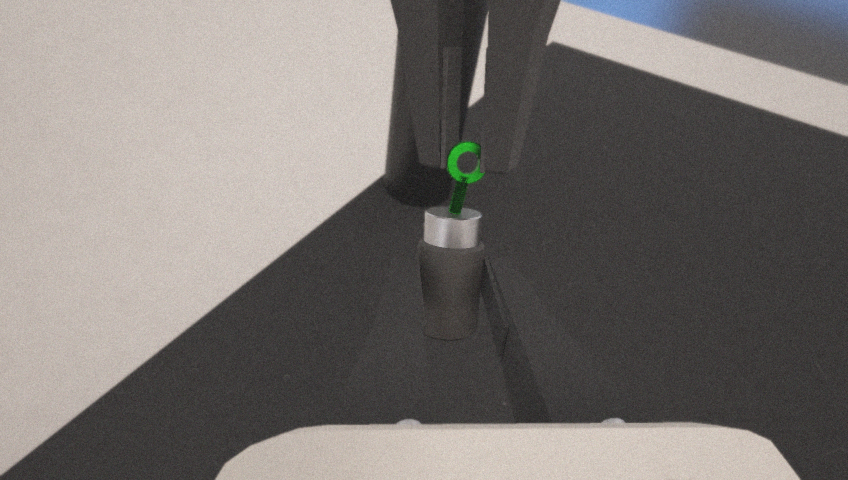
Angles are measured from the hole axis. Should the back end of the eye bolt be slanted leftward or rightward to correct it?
It should be slanted leftward.
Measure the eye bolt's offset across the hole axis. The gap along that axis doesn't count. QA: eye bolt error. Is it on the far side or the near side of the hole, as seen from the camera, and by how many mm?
Near side, 3 mm
